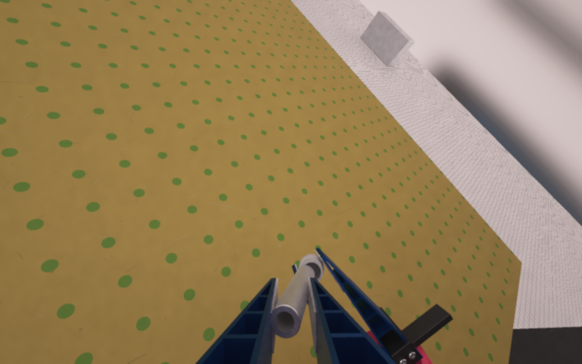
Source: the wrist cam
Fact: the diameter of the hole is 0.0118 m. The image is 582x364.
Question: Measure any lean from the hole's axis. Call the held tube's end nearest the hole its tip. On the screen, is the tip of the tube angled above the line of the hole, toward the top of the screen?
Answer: Yes
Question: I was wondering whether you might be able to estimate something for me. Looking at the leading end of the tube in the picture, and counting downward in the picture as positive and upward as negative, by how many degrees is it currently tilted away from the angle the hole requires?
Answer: -4°
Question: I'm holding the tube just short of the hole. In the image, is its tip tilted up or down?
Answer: Up
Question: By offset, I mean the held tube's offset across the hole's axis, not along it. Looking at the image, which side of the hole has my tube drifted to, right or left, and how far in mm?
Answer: Left, 4 mm
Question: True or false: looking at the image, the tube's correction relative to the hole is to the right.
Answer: True
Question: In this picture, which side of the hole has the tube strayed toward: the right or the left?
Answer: It has strayed toward the left.
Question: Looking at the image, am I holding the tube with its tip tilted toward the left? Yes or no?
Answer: No
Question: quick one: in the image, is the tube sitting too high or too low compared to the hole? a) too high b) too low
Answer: b
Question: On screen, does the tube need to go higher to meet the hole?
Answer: Yes
